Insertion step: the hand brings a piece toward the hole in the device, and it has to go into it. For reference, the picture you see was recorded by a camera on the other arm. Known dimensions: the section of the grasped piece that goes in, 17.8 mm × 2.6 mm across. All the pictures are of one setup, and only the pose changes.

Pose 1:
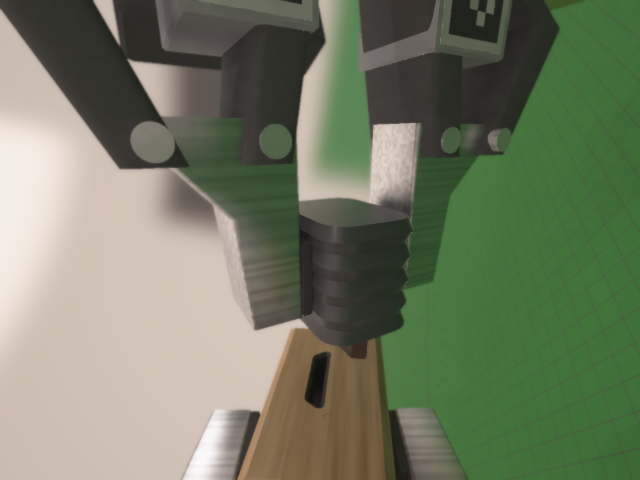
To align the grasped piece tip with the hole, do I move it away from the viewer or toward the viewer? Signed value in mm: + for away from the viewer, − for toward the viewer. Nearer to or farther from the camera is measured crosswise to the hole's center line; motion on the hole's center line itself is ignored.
1.3
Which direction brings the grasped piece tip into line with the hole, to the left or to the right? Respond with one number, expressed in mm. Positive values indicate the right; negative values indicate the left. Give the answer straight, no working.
-4.7
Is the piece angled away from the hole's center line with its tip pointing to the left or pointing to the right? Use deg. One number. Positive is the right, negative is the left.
0
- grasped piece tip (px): (338, 339)
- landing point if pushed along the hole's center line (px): (337, 380)
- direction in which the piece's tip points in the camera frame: [0.00, 0.94, 0.34]

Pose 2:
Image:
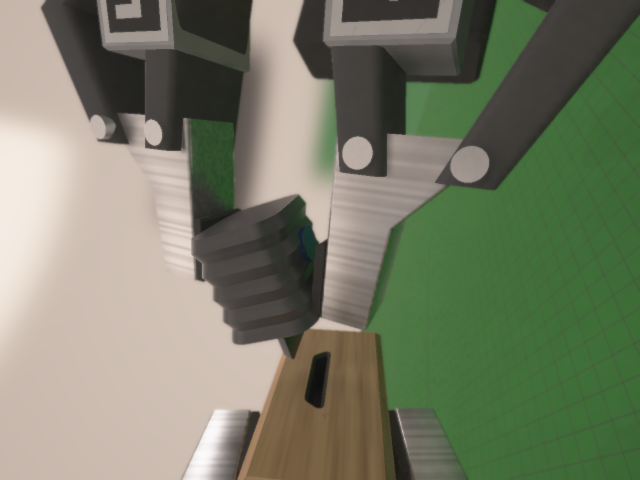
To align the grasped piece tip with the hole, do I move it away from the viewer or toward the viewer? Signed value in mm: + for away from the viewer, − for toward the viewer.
-0.2
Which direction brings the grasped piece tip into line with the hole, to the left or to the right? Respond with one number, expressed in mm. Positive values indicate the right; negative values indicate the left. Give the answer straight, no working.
4.6
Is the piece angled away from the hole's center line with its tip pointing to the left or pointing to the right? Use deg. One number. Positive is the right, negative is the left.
18
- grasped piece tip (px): (298, 335)
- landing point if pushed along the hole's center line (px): (299, 376)
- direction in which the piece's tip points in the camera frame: [0.30, 0.90, 0.30]

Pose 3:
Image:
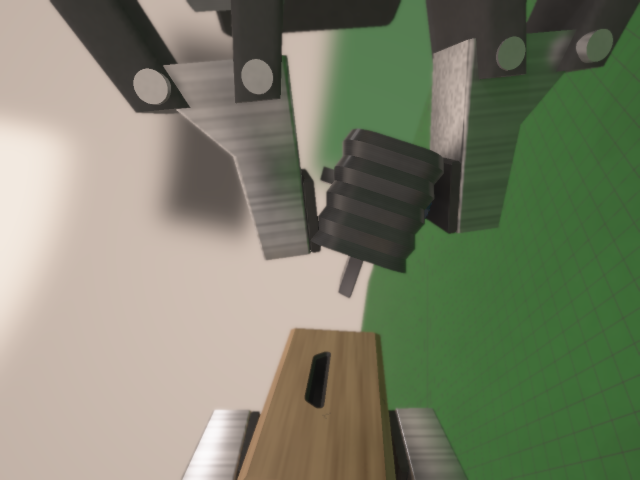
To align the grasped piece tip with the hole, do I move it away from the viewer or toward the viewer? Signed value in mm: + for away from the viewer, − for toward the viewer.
-0.2
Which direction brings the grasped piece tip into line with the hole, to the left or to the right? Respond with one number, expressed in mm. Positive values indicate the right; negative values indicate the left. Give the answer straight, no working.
-5.7
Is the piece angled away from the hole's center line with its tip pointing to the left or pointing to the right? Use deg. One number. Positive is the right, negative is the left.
-18
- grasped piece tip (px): (344, 287)
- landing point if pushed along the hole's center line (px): (342, 376)
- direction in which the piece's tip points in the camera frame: [-0.32, 0.94, 0.13]

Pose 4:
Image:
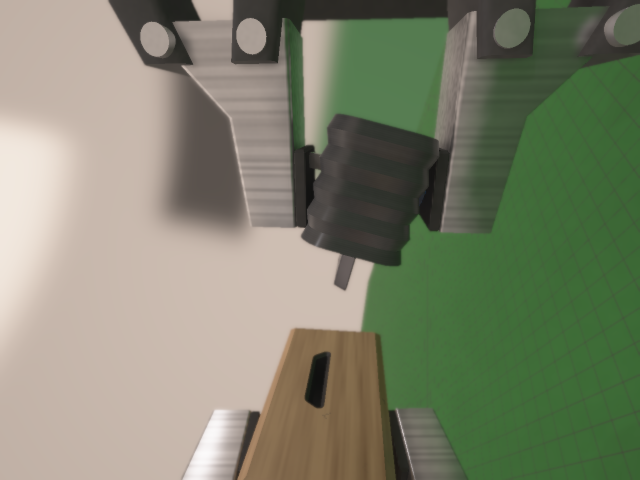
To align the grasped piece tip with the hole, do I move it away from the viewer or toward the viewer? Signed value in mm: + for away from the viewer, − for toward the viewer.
-0.3
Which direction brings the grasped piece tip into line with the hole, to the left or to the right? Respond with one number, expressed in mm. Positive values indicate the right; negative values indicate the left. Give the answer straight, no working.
-5.0
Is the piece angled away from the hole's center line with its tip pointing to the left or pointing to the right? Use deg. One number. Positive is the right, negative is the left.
-14
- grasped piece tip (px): (341, 273)
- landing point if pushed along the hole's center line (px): (339, 375)
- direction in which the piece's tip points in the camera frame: [-0.25, 0.92, 0.31]

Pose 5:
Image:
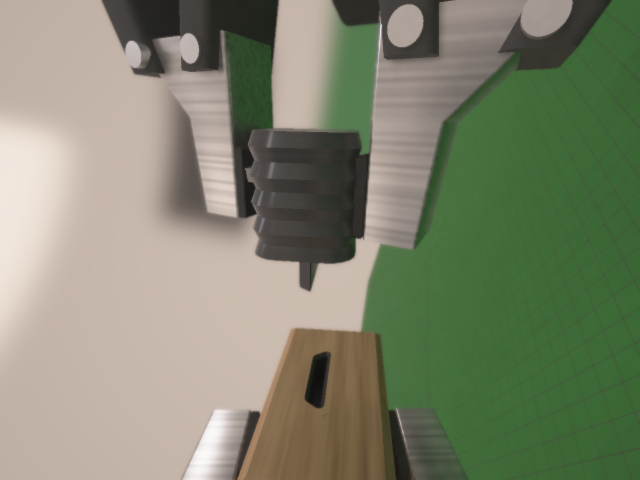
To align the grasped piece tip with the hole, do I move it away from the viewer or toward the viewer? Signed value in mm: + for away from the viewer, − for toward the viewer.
-2.4
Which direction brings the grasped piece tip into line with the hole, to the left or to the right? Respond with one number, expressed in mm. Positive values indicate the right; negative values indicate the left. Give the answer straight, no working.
1.7
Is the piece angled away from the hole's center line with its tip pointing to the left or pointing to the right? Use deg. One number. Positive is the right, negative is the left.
-1
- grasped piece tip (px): (310, 273)
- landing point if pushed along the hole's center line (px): (311, 369)
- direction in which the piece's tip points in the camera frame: [-0.02, 0.93, 0.37]

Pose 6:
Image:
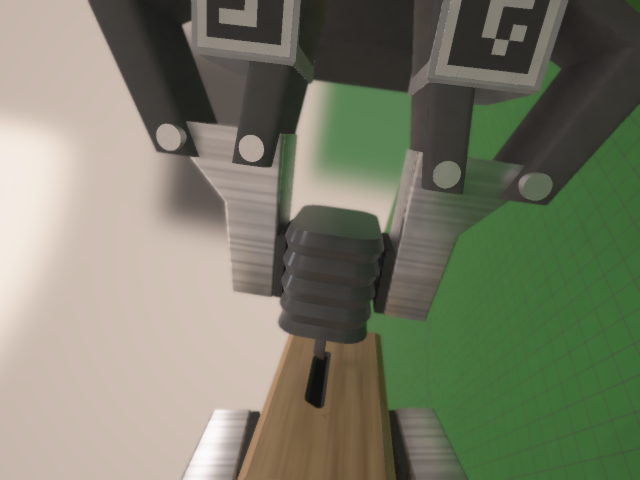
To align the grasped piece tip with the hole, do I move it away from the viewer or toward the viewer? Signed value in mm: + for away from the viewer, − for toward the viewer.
-4.0
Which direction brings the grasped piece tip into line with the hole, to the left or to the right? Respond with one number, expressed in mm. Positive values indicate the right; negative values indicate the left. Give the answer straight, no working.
-0.8
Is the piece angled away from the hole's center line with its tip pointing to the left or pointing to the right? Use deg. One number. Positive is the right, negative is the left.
-7
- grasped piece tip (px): (321, 337)
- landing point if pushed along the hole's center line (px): (321, 365)
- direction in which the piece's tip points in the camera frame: [-0.12, 0.93, 0.35]
